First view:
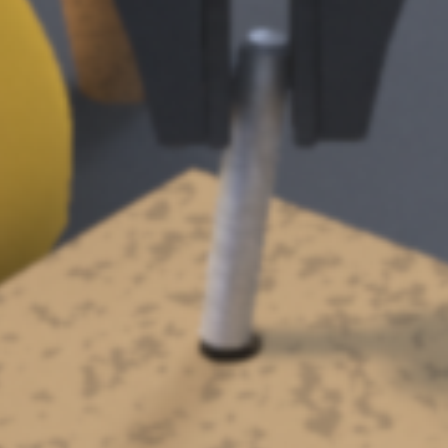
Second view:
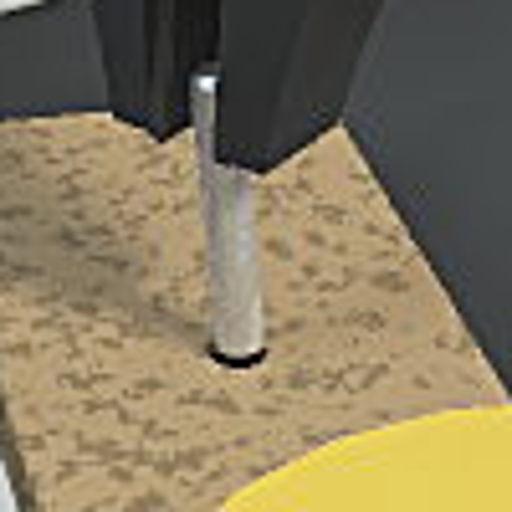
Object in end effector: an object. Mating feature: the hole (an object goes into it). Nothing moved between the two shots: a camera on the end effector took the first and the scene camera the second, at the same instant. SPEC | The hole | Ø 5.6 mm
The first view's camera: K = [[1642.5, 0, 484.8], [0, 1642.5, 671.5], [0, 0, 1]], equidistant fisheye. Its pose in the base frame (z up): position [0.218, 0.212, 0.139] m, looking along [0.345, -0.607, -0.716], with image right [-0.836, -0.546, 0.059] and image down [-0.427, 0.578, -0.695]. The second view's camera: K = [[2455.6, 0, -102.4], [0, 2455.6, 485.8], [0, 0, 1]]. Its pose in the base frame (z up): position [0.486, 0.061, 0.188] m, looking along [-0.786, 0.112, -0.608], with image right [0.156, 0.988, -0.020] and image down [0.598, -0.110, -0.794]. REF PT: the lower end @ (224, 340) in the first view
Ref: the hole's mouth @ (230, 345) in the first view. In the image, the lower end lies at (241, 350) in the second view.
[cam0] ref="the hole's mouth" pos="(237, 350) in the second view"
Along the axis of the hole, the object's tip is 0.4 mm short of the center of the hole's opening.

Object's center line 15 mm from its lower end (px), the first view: (245, 191)
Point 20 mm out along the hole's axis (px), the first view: (223, 146)
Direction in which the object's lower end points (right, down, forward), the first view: [-0.20, 0.72, 0.66]
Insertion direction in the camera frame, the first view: [-0.06, 0.70, 0.72]
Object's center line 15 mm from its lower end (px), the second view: (227, 211)
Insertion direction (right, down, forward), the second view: [0.02, 0.79, 0.61]
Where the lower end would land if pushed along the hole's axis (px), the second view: (240, 353)
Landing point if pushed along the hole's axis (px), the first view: (224, 344)
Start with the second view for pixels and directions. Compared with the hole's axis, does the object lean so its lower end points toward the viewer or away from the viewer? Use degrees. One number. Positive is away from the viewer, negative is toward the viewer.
-2.6
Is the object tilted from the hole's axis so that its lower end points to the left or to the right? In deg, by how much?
8.5 degrees right
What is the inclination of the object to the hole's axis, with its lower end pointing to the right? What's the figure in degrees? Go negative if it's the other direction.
8.5
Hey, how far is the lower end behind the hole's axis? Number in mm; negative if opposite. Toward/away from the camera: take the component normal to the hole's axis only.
-0.4
